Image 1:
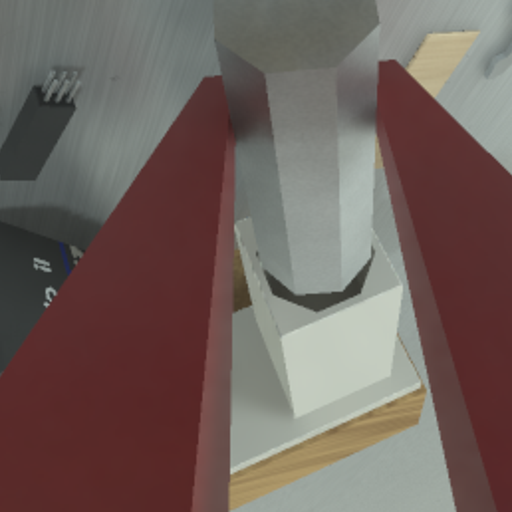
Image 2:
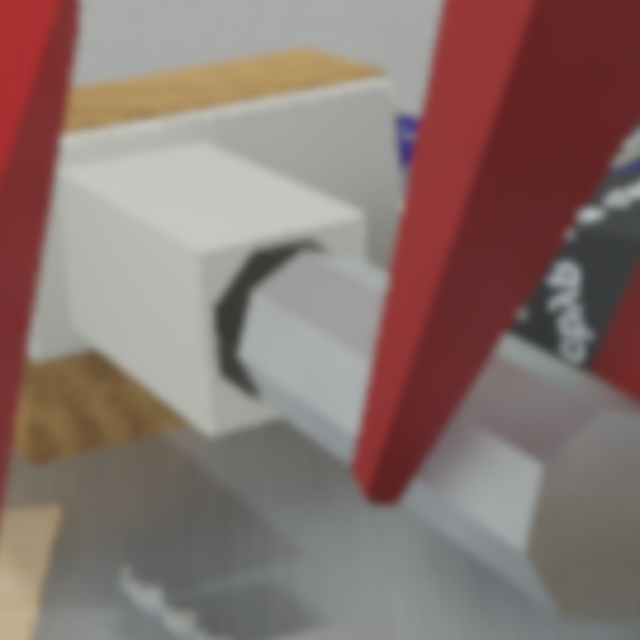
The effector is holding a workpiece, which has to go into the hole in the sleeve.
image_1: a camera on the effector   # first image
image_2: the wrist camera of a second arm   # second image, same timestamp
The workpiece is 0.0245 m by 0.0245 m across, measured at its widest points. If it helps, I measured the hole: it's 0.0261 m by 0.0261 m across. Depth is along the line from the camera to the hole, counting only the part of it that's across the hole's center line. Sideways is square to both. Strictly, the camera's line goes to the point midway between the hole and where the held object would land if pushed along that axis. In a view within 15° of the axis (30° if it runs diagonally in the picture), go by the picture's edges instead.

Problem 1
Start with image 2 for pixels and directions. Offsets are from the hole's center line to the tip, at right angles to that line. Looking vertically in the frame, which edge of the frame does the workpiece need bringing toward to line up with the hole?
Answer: The bottom edge
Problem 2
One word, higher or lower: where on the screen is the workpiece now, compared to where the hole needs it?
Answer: higher
